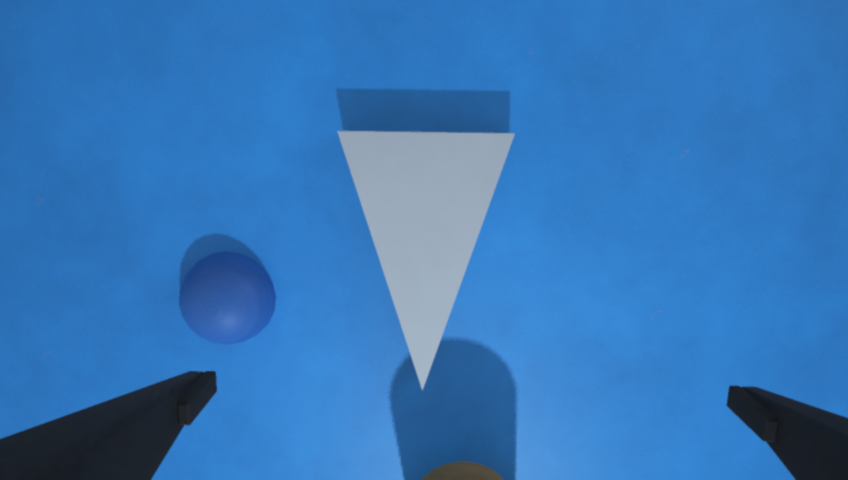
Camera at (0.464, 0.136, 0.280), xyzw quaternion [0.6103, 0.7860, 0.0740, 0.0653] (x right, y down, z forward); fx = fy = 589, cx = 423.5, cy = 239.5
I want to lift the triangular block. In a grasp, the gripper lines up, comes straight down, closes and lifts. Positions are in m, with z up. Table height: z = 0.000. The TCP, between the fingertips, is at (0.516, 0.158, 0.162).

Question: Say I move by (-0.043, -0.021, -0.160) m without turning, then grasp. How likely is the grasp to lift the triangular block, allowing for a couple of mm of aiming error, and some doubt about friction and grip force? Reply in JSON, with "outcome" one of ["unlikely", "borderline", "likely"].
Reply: {"outcome": "likely"}
